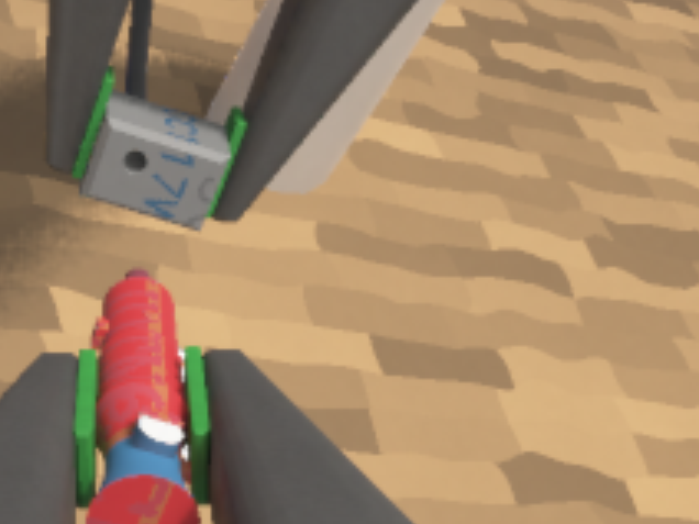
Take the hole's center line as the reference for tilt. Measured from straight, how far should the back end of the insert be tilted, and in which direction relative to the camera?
4°, away from the camera

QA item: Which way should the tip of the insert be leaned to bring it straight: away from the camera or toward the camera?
The tip should be leaned 4° toward the camera.

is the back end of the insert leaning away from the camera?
no
